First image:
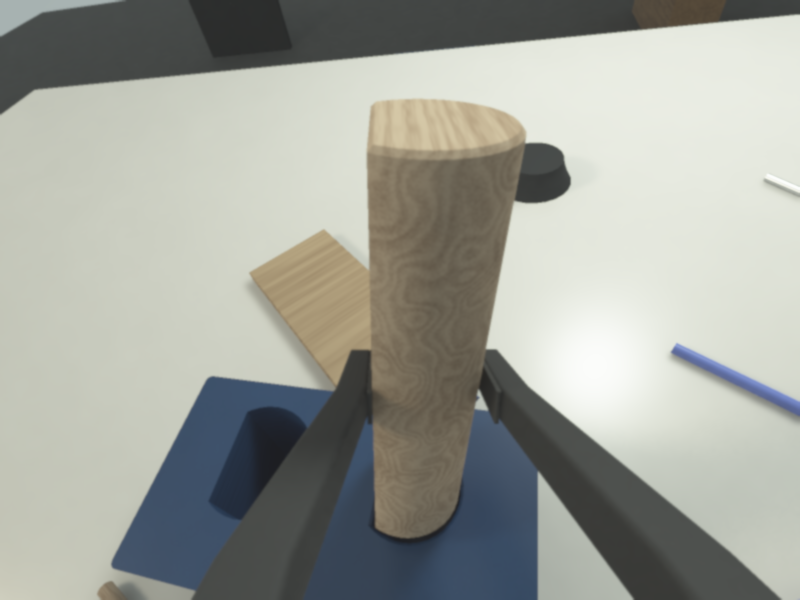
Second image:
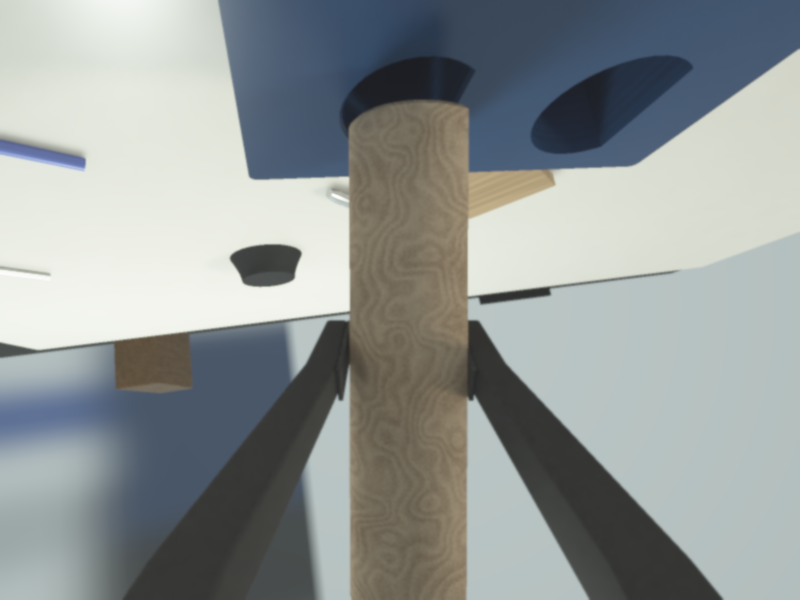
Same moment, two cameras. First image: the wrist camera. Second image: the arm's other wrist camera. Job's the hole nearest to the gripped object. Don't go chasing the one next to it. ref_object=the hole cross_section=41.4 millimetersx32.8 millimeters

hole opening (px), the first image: (409, 485)
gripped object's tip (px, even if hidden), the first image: (405, 485)
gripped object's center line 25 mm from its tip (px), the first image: (407, 447)
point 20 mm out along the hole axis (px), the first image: (402, 468)
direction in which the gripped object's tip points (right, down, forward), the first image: [-0.01, 0.80, 0.60]
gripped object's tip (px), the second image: (418, 128)
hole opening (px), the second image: (412, 112)
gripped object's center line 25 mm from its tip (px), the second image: (418, 215)
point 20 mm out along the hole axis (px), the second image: (423, 173)
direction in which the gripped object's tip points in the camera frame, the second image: [0.00, -1.00, -0.02]
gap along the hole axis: 7 mm
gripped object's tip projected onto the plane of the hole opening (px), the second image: (414, 107)
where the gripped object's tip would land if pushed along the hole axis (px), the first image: (408, 491)
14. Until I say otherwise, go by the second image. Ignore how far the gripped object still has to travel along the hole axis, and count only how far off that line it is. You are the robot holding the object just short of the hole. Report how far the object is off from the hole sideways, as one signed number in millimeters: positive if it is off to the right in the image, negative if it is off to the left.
+1 mm
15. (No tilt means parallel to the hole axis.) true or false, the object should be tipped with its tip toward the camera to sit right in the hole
false
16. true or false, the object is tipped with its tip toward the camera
true
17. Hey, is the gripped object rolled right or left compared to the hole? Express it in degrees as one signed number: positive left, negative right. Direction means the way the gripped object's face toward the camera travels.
14
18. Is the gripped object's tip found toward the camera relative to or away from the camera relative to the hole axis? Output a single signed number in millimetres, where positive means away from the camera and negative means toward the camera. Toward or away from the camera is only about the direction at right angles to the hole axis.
-2
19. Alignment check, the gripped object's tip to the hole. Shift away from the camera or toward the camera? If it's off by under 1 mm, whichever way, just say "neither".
away
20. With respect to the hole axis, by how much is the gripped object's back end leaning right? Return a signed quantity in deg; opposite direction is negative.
-11
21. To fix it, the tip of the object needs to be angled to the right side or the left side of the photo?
It needs to be angled to the left side.
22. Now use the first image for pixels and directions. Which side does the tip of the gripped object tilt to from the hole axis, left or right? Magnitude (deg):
13° left
